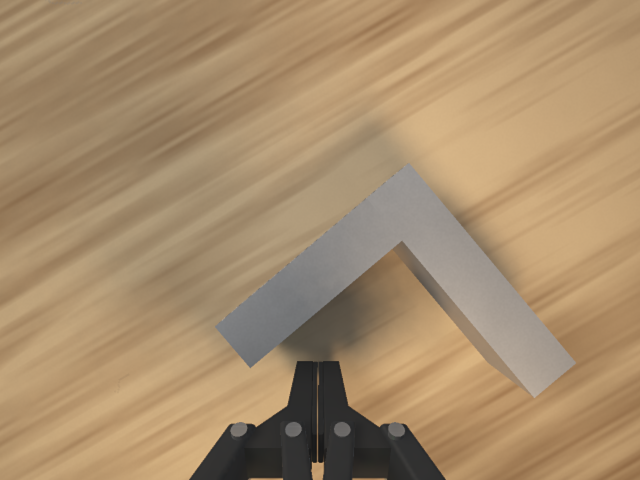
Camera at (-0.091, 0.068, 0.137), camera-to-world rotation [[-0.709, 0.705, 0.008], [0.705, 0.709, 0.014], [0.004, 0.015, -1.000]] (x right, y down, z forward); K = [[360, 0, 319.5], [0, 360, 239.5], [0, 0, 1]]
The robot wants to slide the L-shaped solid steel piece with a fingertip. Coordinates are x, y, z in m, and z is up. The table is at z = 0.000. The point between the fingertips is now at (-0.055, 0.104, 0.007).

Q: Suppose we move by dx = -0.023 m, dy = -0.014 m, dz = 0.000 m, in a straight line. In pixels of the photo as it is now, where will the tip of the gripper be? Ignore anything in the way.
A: (335, 301)

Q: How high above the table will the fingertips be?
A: 0.007 m

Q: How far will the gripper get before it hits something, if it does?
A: About 0.014 m

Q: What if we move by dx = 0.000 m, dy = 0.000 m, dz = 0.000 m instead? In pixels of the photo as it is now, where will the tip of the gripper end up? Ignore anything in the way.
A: (318, 375)

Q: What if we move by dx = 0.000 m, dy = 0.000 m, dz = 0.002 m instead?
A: (318, 377)

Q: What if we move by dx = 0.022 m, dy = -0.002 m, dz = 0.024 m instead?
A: (259, 454)
